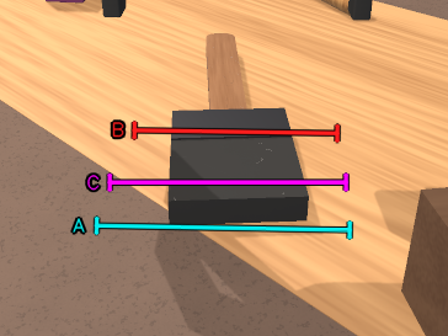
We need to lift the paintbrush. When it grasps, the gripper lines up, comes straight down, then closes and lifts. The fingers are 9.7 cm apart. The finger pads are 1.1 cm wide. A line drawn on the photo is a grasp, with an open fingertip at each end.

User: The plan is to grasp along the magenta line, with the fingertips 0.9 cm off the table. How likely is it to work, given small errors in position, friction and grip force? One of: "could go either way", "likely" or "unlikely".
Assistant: likely
